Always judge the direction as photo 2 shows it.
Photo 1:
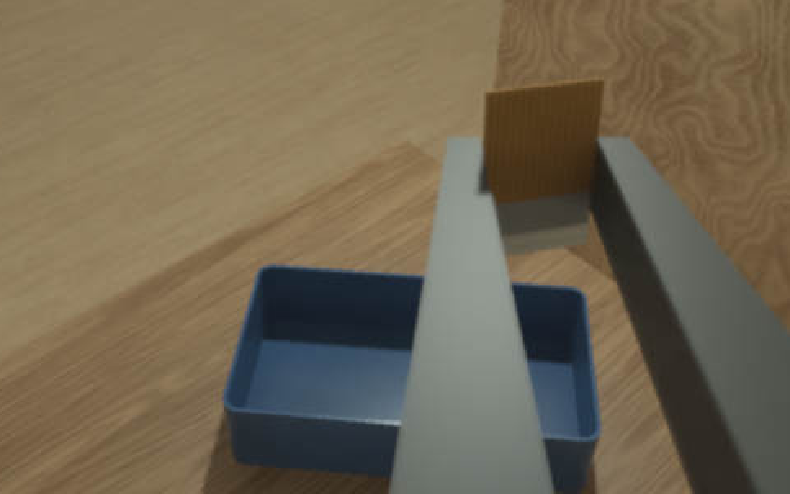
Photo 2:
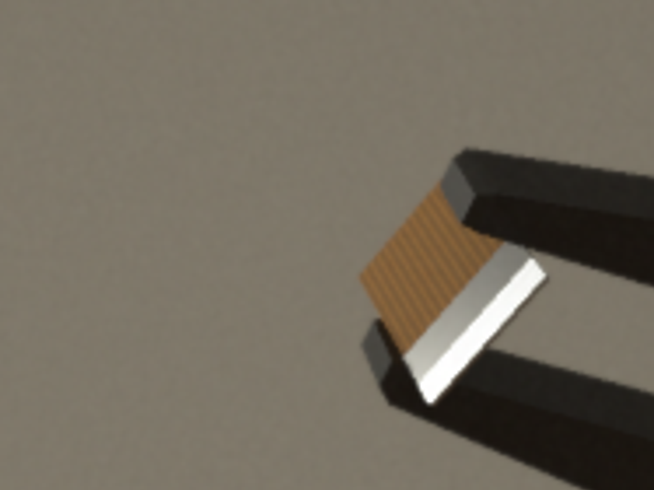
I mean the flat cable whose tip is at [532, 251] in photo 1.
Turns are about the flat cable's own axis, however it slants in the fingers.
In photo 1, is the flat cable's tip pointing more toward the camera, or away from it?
away
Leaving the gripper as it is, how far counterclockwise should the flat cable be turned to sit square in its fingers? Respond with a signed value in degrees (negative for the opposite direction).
+16.4
